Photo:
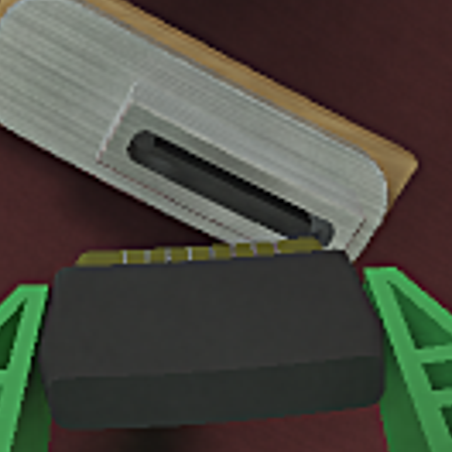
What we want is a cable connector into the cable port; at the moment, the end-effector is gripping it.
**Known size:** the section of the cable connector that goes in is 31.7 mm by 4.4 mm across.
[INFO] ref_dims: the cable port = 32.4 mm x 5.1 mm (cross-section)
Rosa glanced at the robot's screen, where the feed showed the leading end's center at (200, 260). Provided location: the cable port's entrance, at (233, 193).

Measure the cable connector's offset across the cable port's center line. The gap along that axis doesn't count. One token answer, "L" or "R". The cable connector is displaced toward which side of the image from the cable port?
L
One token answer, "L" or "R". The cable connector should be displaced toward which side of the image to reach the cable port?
R
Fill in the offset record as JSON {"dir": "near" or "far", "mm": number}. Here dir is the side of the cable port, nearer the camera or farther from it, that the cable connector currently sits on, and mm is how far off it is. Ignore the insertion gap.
{"dir": "far", "mm": 5}
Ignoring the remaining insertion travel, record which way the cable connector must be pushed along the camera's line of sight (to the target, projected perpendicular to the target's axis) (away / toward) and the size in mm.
Toward, 5 mm
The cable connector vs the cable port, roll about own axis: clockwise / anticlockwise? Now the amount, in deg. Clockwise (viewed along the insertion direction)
32 degrees anticlockwise
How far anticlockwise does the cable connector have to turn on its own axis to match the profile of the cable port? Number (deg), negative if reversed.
-32
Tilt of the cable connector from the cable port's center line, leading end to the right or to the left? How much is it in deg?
3 degrees left
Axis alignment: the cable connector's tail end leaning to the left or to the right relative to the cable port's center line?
Right
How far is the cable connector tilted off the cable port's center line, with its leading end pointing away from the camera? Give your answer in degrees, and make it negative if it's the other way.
0
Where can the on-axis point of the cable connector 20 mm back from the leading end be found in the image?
(211, 340)
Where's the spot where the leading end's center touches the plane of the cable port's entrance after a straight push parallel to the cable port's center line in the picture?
(200, 224)
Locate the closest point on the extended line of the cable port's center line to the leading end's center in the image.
(236, 227)
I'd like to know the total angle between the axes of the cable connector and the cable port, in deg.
3
